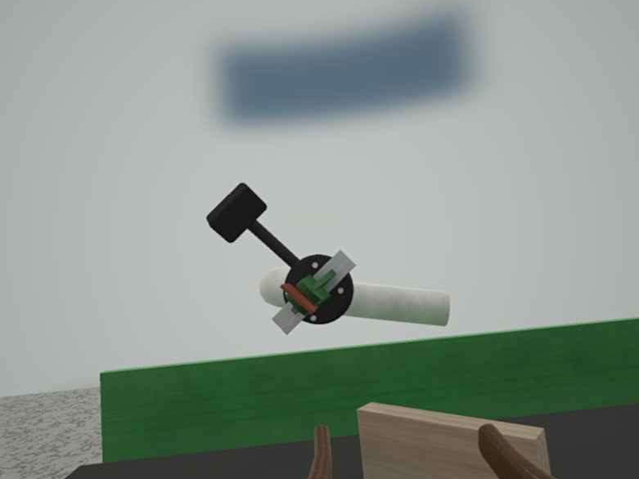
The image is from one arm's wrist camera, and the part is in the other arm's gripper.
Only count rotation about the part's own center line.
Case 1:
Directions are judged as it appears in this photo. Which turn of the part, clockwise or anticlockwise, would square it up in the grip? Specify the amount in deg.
5 deg clockwise
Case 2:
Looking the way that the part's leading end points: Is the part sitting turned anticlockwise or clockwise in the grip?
Clockwise
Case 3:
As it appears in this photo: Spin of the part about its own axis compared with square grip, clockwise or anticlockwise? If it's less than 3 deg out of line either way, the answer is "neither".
Anticlockwise
